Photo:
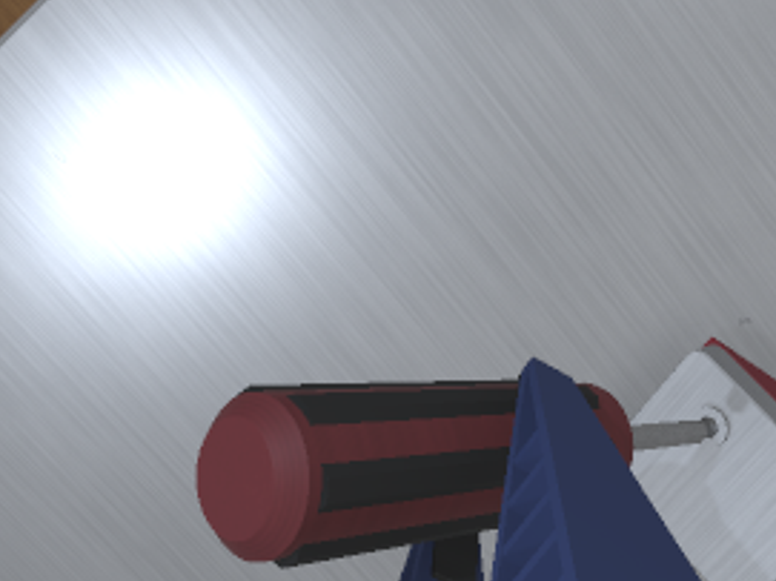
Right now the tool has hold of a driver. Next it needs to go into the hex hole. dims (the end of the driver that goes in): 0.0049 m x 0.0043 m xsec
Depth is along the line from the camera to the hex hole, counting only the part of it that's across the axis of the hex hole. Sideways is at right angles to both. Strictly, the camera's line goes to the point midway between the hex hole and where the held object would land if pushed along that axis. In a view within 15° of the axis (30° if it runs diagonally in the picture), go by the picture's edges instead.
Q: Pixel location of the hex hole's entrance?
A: [707, 427]

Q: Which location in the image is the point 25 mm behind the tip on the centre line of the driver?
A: [632, 438]

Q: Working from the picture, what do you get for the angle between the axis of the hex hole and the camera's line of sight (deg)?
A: 28

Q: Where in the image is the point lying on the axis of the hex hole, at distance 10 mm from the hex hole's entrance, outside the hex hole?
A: [687, 437]

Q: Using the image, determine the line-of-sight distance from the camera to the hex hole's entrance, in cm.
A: 24.5 cm

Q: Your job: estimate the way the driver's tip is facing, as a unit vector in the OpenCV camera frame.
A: [0.62, 0.06, 0.79]

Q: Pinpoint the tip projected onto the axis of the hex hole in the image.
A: [690, 435]

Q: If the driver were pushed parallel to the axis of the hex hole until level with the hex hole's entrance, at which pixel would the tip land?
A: [715, 423]

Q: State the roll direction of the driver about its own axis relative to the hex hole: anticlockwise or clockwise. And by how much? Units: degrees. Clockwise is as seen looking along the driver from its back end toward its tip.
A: Unclear from this view: probably between 14° clockwise and 19° anticlockwise. I'd look again from closer, or from another side.

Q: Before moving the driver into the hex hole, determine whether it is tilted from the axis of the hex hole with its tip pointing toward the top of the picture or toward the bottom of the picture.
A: Down

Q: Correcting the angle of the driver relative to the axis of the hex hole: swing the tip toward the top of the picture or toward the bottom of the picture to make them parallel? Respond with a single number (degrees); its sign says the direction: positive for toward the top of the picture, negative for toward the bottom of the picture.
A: 10

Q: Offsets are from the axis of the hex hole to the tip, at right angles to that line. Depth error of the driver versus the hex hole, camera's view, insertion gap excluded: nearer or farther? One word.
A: nearer

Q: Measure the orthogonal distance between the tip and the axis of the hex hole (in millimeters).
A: 2.1
